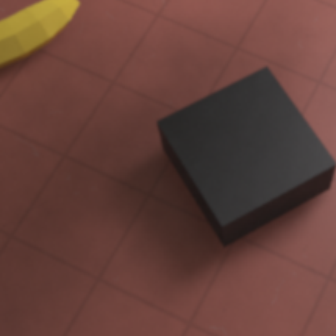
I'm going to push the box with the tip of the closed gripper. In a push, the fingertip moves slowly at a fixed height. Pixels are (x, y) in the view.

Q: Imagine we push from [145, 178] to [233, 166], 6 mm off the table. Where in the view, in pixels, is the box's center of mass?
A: [245, 156]

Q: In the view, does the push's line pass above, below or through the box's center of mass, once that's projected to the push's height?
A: Through it

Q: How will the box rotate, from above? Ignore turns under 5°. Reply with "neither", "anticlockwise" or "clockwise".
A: neither
